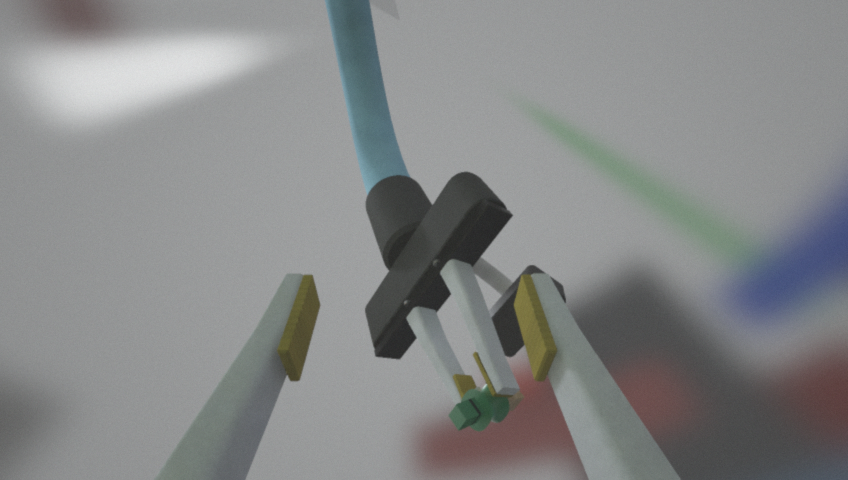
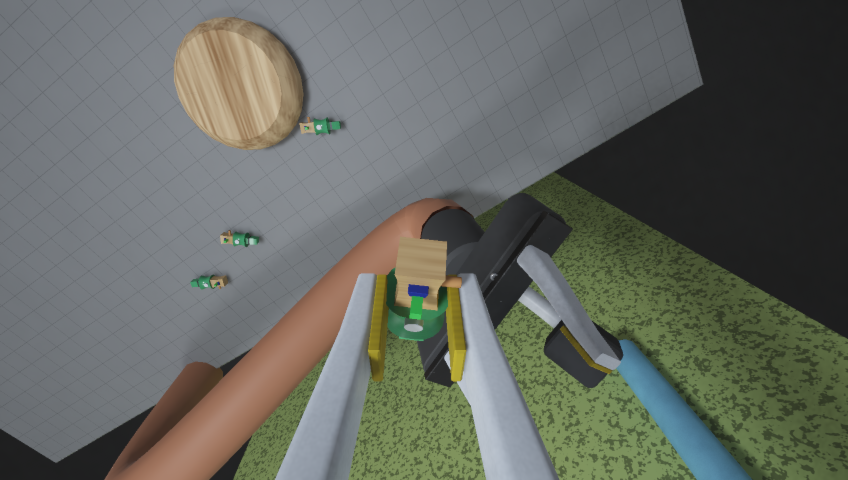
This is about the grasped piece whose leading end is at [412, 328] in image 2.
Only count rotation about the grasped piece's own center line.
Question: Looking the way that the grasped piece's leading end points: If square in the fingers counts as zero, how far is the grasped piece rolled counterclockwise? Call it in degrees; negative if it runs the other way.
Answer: -5

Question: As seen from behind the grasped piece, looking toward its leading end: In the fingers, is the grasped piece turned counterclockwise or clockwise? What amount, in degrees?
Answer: clockwise, 5°

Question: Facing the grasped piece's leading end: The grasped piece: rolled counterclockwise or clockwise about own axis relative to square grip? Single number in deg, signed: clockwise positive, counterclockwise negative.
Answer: -5

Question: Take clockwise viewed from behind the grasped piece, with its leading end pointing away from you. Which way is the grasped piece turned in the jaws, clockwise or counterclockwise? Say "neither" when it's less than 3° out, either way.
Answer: clockwise
